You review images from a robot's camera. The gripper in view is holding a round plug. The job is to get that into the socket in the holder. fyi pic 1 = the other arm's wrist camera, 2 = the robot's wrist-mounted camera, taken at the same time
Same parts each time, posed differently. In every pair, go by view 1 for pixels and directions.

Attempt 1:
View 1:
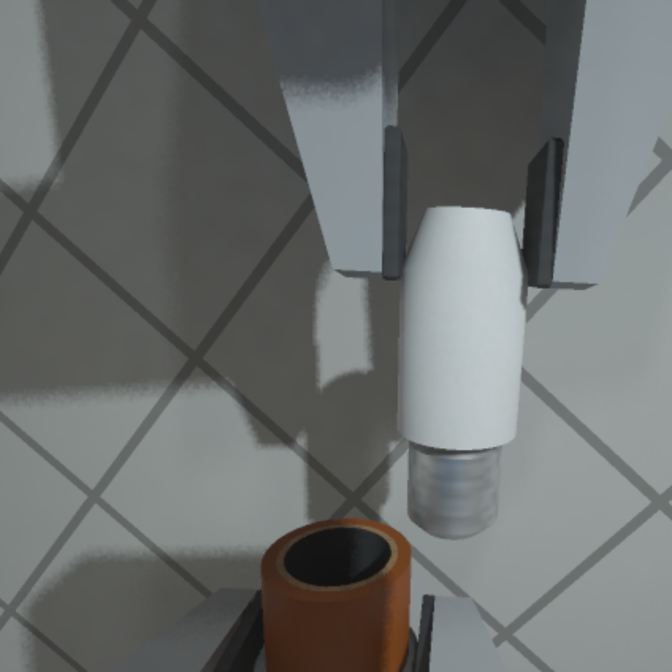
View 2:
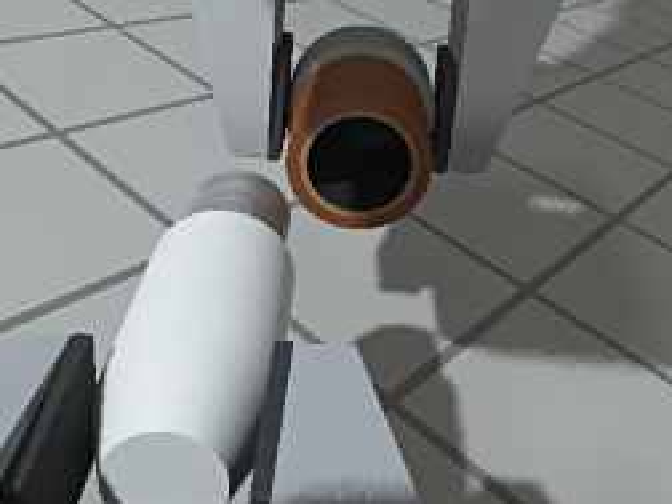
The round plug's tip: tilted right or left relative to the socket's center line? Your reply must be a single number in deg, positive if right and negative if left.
0

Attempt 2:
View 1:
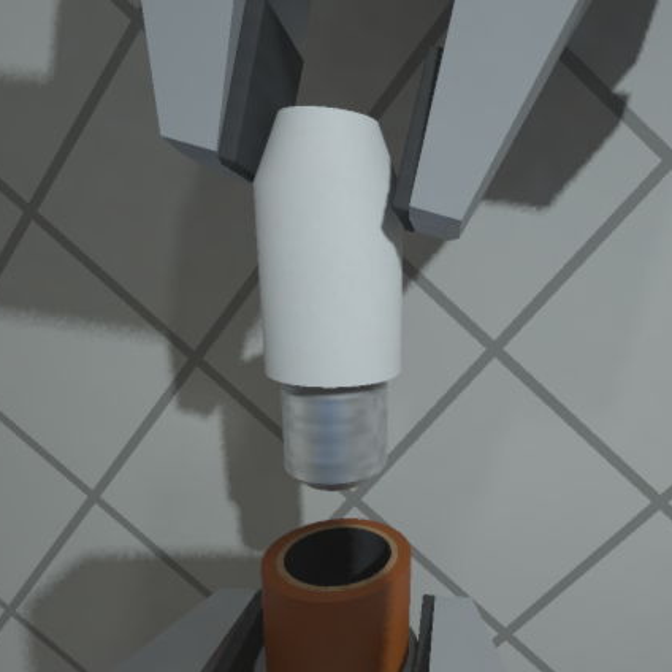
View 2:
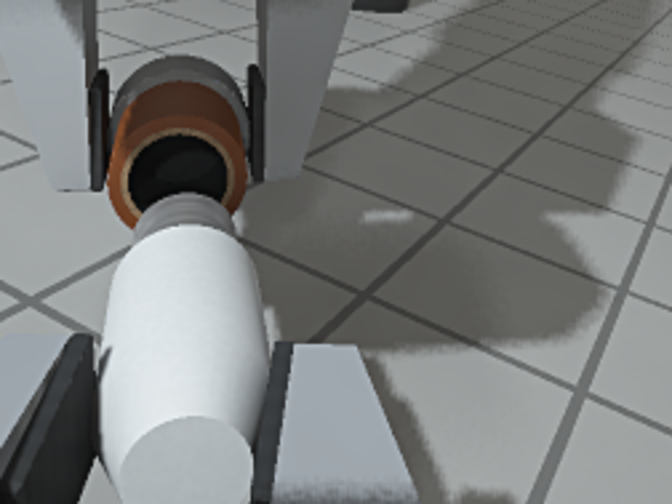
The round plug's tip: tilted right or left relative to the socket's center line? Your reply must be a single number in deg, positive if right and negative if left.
+1

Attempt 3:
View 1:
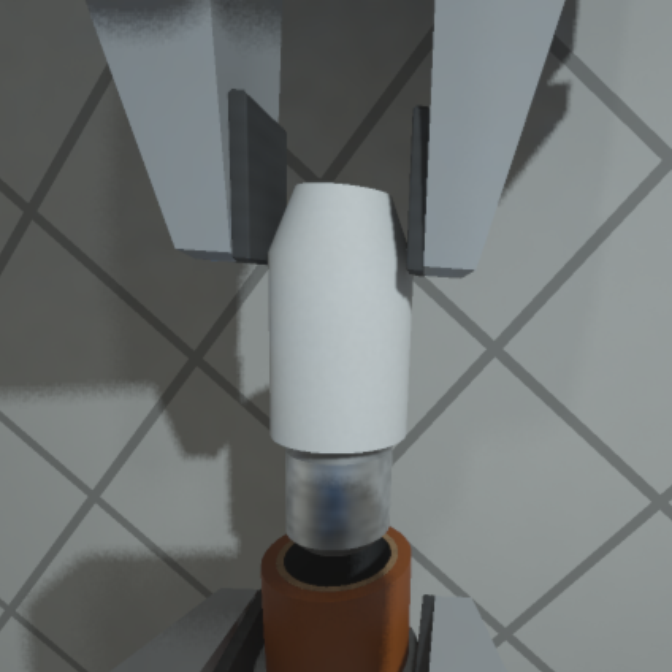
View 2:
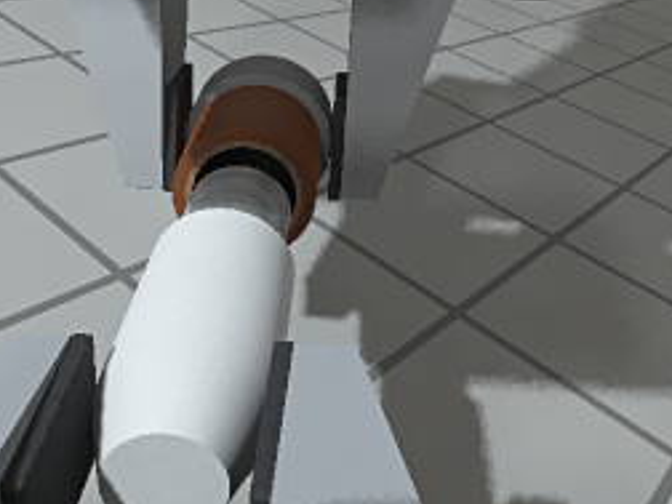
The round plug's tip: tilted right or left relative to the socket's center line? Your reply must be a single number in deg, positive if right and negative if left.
-1
